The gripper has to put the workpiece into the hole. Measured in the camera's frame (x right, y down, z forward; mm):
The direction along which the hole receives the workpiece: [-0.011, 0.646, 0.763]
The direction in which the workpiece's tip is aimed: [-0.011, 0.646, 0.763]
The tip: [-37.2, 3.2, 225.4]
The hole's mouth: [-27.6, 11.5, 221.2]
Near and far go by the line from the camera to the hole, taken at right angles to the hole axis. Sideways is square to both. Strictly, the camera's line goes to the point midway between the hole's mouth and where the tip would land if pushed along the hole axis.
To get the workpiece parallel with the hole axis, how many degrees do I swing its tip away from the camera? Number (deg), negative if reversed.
0
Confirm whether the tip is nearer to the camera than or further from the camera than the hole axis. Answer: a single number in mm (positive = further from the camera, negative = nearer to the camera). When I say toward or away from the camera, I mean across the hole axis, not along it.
10.9
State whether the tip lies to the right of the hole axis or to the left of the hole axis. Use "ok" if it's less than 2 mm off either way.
left
